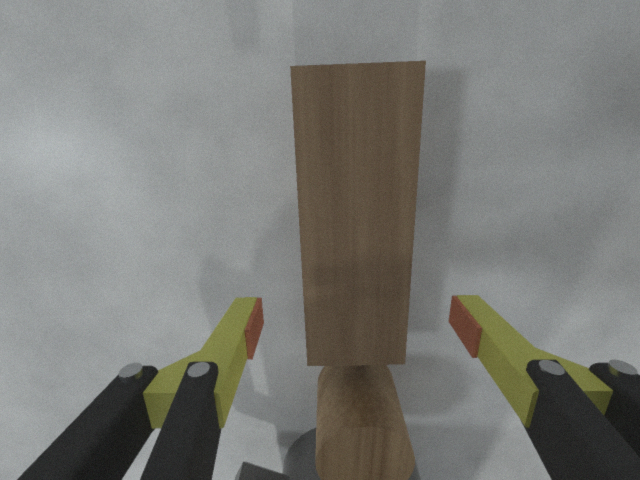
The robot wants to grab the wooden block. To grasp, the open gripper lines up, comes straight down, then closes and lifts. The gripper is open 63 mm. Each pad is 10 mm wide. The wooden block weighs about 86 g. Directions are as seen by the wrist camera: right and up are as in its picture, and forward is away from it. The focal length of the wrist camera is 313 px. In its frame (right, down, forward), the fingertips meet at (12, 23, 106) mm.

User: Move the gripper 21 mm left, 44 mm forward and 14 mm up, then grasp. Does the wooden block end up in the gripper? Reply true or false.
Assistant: false
